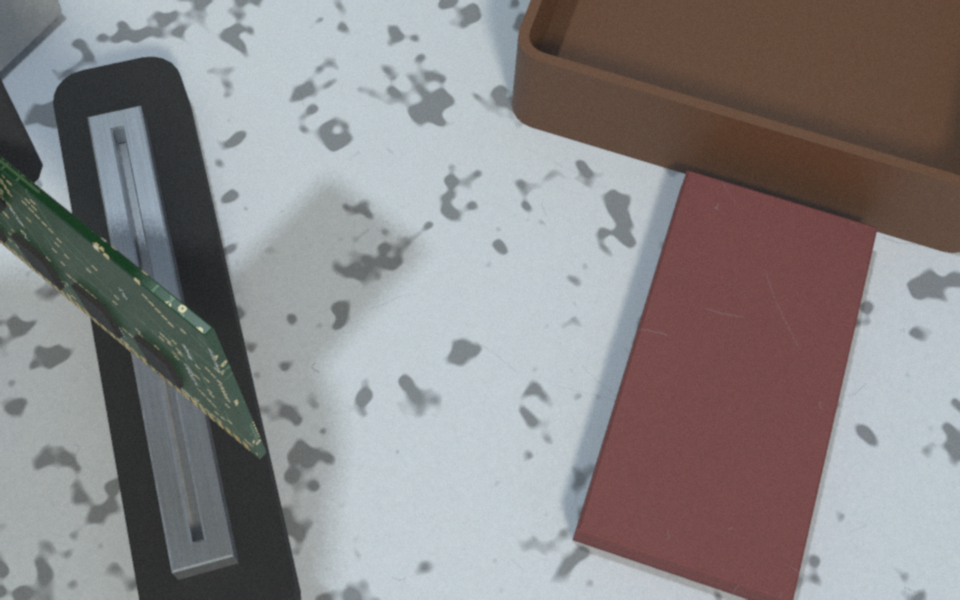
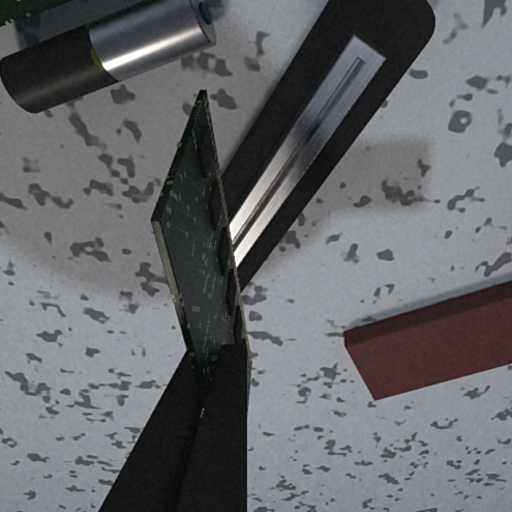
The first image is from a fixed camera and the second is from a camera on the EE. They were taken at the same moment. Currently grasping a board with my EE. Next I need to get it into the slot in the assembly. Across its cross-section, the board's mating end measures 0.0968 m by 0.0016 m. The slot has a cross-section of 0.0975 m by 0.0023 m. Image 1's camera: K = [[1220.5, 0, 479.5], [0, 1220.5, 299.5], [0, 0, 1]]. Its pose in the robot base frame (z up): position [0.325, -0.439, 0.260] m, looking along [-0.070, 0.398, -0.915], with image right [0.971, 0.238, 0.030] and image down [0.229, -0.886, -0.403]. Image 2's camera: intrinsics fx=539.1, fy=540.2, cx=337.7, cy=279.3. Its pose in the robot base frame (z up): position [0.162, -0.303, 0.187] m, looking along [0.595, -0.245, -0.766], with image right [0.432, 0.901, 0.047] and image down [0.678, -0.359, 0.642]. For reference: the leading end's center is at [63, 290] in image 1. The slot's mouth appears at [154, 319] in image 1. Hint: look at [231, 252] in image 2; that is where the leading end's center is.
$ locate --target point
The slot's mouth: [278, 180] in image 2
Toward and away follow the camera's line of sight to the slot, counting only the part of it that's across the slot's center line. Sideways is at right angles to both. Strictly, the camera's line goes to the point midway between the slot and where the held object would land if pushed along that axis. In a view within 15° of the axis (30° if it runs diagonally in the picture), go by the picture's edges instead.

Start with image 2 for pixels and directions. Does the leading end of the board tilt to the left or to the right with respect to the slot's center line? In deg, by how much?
0°
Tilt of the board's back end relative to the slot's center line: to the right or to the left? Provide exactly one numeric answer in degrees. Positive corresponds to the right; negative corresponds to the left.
0
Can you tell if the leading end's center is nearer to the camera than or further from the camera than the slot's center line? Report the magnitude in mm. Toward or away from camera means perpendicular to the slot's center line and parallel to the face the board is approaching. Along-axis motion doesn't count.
Further, 4.1 mm
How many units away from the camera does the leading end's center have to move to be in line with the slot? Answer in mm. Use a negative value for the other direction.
-4.1
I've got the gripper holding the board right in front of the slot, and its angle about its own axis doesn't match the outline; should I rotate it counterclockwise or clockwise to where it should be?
Rotate it 35° clockwise.
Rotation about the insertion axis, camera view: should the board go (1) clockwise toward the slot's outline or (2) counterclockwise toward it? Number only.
1
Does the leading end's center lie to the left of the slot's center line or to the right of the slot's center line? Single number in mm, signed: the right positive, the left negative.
-12.0
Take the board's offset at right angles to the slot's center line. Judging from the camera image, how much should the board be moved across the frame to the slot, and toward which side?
12.0 mm toward the right
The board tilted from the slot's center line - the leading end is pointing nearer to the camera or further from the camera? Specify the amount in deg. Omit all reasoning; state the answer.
0°
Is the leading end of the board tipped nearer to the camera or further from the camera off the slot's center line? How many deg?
0°
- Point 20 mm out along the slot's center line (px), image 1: [132, 279]
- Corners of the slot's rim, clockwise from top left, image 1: [113, 136], [123, 133], [201, 529], [190, 532]
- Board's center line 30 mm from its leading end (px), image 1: [10, 210]
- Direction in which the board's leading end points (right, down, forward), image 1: [-0.04, 0.41, 0.91]
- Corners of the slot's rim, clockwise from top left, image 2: [354, 63], [360, 68], [220, 270], [215, 267]
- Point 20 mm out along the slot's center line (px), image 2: [276, 211]
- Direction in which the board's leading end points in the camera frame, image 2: [-0.05, -0.64, 0.76]
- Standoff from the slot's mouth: 38.8 mm
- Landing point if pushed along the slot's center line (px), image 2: [242, 185]
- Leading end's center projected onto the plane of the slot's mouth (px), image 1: [116, 366]
